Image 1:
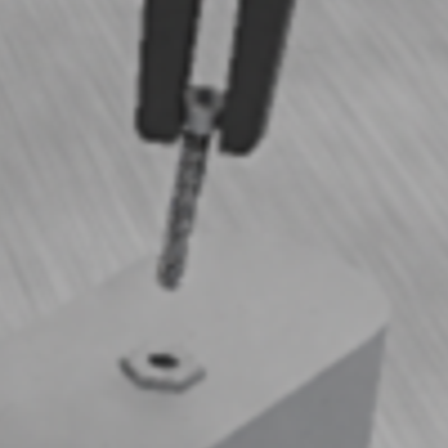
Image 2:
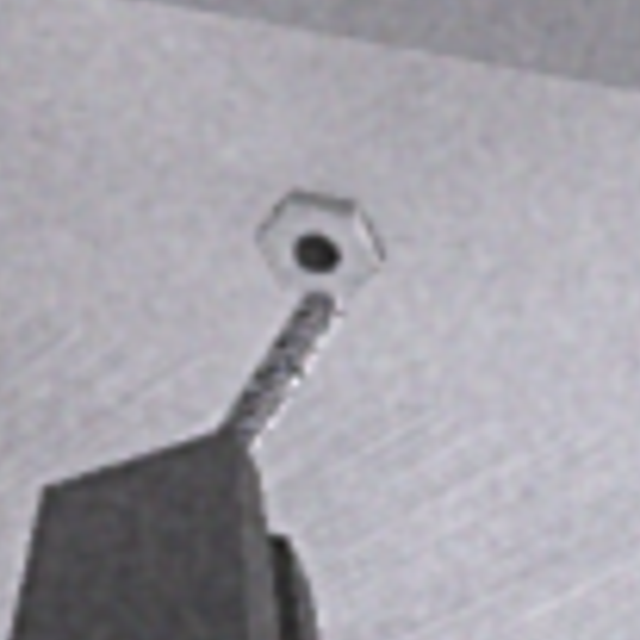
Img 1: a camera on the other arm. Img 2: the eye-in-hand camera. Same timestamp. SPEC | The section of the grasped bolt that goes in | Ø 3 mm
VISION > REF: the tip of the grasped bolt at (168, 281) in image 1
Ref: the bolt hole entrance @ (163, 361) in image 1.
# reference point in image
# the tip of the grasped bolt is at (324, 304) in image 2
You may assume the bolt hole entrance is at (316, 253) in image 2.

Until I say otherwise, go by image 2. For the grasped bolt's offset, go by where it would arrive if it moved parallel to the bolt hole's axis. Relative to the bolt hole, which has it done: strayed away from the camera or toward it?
toward

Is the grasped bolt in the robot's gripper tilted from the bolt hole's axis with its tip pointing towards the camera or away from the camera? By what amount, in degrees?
12° towards

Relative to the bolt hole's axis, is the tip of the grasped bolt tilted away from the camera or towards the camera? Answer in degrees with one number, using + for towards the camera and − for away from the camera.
12
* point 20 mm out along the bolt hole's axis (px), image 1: (182, 190)
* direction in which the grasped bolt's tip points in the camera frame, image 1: [-0.11, 0.78, 0.61]
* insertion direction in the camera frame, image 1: [-0.07, 0.91, 0.40]
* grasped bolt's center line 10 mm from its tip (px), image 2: (255, 411)
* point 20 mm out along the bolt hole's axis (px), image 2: (234, 433)
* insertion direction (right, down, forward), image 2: [0.31, -0.43, 0.85]
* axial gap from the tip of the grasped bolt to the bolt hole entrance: 7.9 mm
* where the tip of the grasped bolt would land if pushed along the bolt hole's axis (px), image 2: (351, 239)
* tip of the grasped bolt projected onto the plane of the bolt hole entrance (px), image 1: (161, 347)

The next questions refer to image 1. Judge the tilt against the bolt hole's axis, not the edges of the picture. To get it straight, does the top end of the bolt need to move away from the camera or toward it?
Away

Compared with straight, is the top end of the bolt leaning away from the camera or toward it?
Toward
